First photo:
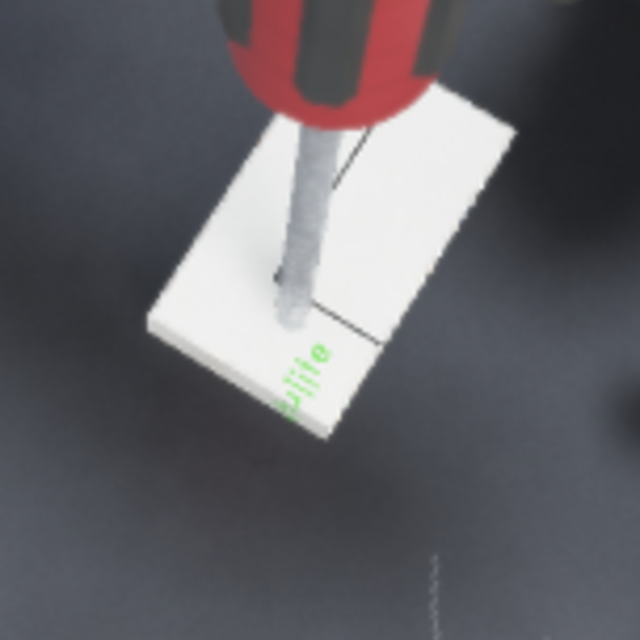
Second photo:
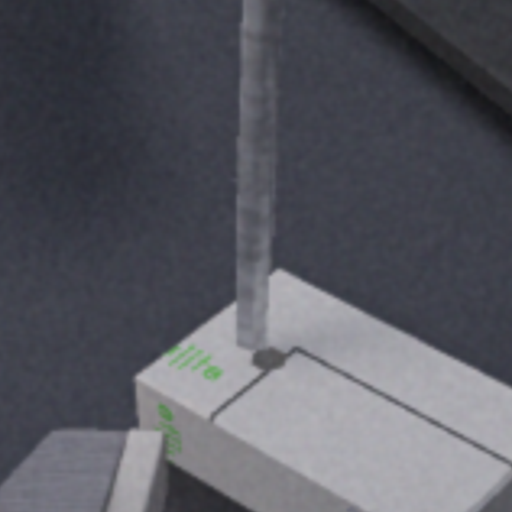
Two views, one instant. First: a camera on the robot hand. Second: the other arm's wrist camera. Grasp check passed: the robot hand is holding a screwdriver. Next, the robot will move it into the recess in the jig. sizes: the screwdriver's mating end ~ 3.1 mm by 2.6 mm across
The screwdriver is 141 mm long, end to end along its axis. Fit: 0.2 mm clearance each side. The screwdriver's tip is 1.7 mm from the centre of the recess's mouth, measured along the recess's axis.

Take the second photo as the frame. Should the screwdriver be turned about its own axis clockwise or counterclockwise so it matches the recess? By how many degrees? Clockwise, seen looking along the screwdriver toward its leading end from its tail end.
Hard to tell from this view: probably between 39 degrees clockwise and 9 degrees clockwise. A closer look or another angle would help.

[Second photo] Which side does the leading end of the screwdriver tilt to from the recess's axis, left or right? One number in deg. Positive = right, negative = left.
-3

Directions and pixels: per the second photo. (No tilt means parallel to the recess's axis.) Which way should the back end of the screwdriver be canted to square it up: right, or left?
It should be canted left.

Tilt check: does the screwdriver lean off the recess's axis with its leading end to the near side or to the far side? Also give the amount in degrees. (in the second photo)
0 degrees

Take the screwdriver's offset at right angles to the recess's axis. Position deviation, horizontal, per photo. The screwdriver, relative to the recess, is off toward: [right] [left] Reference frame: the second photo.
Left
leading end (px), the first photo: [292, 317]
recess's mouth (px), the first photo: [293, 303]
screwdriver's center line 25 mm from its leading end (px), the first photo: [303, 245]
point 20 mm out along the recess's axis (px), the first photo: [305, 259]
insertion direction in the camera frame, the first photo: [-0.06, 0.16, 0.99]
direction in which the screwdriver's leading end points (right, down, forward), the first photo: [-0.05, 0.21, 0.98]
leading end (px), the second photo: [250, 341]
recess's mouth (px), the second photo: [268, 359]
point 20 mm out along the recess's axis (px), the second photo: [263, 172]
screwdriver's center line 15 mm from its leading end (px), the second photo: [255, 202]
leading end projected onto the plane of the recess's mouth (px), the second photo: [251, 356]
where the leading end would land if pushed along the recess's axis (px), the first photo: [291, 321]

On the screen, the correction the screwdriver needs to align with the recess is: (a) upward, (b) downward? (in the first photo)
(a) upward

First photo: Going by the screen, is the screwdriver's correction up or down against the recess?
The correction is up on the screen.

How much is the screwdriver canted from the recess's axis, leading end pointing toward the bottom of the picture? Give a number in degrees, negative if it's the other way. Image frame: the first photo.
3
